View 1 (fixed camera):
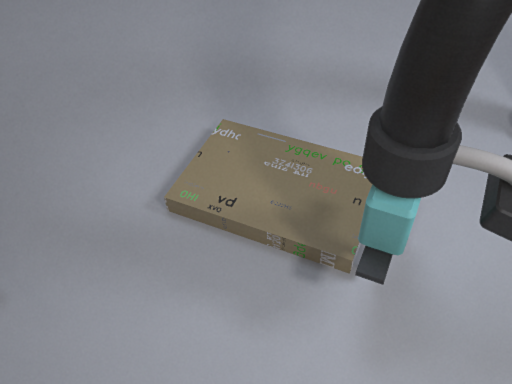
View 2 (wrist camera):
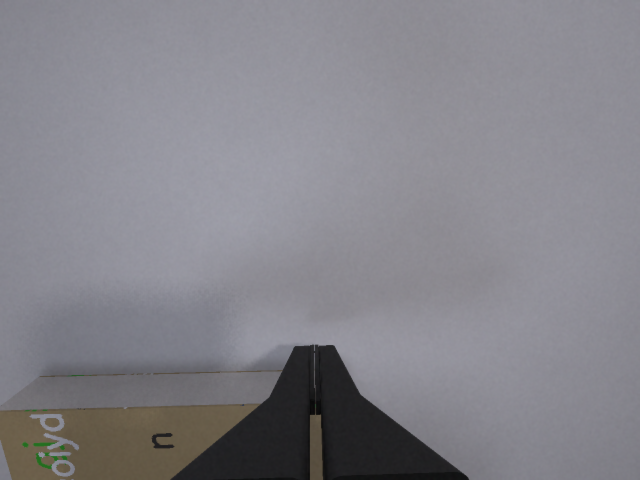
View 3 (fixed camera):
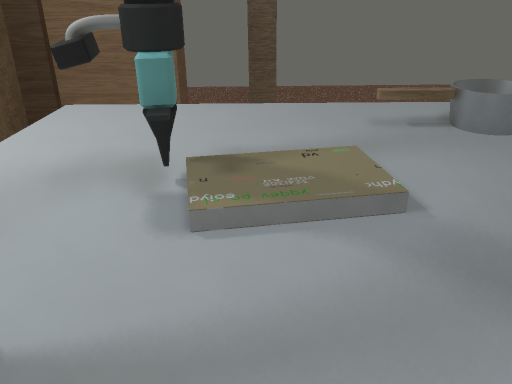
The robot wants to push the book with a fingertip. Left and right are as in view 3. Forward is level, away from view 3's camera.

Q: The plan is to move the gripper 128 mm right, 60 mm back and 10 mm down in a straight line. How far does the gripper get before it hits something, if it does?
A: About 24 mm
